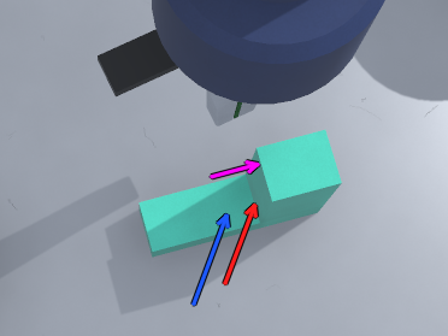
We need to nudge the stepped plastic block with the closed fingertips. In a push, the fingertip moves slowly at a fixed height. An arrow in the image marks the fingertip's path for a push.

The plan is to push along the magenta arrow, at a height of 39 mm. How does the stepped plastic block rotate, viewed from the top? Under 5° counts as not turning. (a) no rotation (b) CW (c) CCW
b
